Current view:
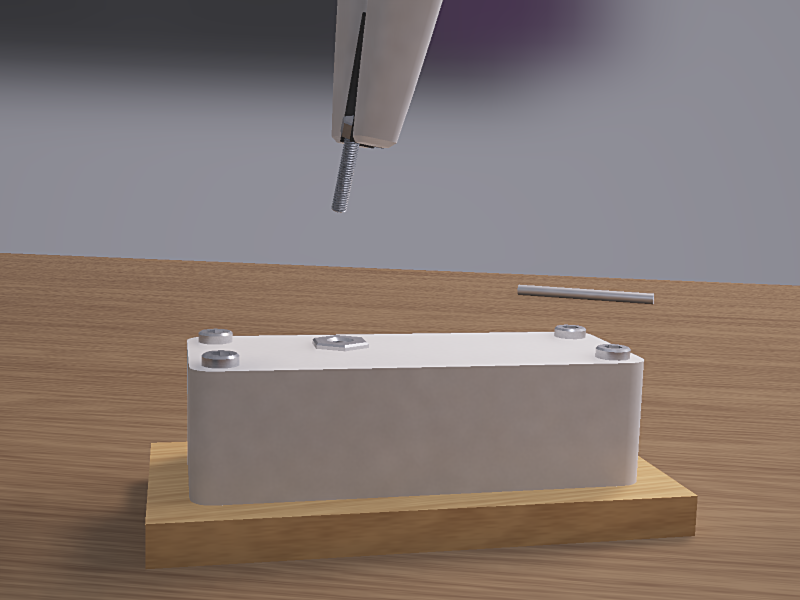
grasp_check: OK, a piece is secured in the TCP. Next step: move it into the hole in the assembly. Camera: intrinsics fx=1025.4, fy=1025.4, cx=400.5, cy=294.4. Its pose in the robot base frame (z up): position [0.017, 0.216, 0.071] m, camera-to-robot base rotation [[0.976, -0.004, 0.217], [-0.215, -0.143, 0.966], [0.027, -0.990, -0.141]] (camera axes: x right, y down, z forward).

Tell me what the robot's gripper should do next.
Tilt the piece's top 9 deg left and 23 deg farther from the camera, pivoting on its tip. Shift the piece 0.8 mm right. Then guide it straight in.
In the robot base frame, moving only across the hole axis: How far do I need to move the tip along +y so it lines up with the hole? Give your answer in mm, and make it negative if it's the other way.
0.2
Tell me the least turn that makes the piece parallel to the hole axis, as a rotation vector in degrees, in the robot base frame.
[-24, -6, 0]
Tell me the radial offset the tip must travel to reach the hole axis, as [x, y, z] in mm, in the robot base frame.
[0.8, 0.2, 0.0]
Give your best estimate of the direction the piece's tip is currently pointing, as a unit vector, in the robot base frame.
[-0.10, 0.41, -0.91]
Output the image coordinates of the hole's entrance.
(340, 339)
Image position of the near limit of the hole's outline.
(340, 341)
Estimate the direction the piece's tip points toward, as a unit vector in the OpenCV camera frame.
[-0.21, 0.84, 0.50]
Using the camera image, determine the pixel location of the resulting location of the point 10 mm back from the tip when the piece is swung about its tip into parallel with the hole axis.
(339, 157)
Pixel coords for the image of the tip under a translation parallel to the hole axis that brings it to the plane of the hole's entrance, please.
(336, 340)
